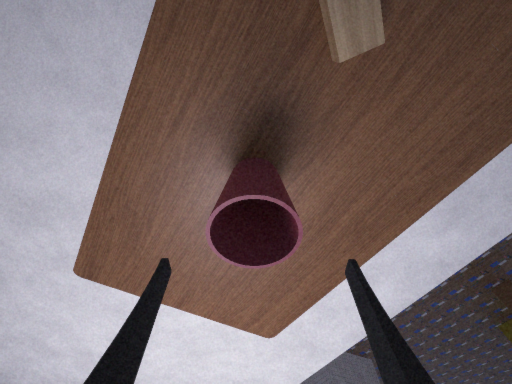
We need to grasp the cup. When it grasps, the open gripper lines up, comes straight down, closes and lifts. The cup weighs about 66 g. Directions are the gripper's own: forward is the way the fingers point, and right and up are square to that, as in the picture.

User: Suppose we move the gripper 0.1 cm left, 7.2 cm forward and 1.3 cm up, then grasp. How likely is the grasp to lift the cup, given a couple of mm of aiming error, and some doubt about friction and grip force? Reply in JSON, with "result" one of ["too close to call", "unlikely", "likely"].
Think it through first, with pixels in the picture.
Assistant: Open fingertips: (192, 183) and (320, 184)
Their height above the table: 7.0 cm
Way in: clear.
The fingers overlap it by 2.3 cm from their tips.
They meet a corner or a slope.
That's too steep for friction to hold.
Answer: {"result": "unlikely"}

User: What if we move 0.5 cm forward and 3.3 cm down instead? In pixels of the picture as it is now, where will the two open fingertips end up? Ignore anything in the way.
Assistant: (181, 292) and (334, 293)

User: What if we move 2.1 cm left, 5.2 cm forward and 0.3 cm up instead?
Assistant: (161, 208) and (297, 208)

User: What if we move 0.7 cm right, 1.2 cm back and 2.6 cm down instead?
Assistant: (183, 309) and (355, 309)

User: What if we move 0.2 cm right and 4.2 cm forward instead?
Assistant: (190, 219) and (331, 220)

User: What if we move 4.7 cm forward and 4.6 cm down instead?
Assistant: (196, 258) and (318, 258)

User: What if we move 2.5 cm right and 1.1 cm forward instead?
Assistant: (216, 250) and (381, 251)

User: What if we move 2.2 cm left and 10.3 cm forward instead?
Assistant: (179, 178) and (288, 179)

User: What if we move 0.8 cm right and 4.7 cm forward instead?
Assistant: (199, 214) and (336, 215)
